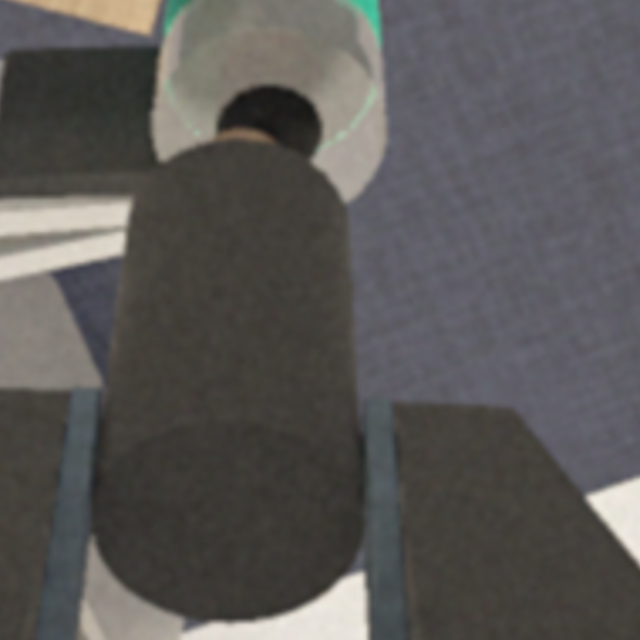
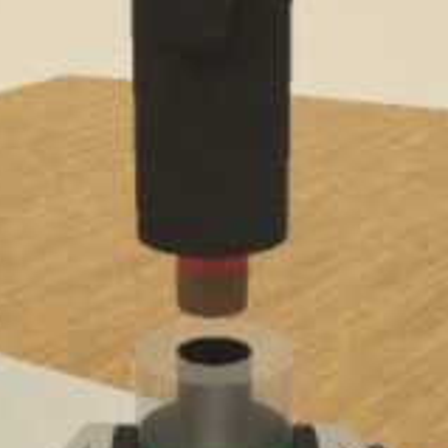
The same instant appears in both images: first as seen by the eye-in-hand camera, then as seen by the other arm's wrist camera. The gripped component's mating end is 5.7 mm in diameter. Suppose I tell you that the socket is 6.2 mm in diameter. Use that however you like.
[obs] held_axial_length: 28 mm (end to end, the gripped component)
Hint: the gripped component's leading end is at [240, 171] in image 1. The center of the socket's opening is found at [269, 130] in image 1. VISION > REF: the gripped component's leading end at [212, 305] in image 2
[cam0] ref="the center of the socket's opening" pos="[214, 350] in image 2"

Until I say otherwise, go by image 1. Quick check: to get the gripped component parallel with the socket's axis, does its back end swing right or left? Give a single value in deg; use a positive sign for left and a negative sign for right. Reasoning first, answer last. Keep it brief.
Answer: Tip at [240, 171]
20 mm back along its center line: [232, 404]
If it were straight, that would be at [229, 404]
The difference has a component of 3.0 px right
At about 21.46 px/mm, that's 3.0 / 21.46 = 0.1 mm
Its back end leans asin(0.1 / 20) = 0° that way
=> 0
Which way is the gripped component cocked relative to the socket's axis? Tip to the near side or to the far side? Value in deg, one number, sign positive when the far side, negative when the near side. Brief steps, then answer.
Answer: If it were straight, the gripped component would be seen about 33° from end-on
It's seen about 33° from end-on
Its back end leans 33 - 33 = 0°
=> 0
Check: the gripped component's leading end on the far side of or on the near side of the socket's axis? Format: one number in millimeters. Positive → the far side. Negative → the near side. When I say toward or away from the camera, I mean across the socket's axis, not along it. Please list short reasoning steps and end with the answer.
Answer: Image 1: tip at [240, 171], socket at [269, 130]
Image 2: tip at [212, 305], socket at [214, 350]
Let g be the gap along the axis, d the offset away from image 1's camera, and s the offset to the right in image 1
s ≈ -1.5 mm
In image 1 it looks 2.3 mm out along the axis: 0.52 g + 0.85 d + 0.01 s = 2.3
In image 2 it looks 3.6 mm out along the axis: 0.92 g - 0.02 d + 0.39 s = 3.6
Solving: g = 4.5 mm, d = -0.1 mm
=> -0.1
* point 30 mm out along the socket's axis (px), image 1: [259, 485]
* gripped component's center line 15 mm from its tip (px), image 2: [211, 120]
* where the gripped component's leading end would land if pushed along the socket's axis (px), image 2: [212, 358]
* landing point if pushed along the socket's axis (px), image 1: [242, 128]
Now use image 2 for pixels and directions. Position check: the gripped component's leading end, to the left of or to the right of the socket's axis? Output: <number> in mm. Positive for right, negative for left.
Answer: -0.1
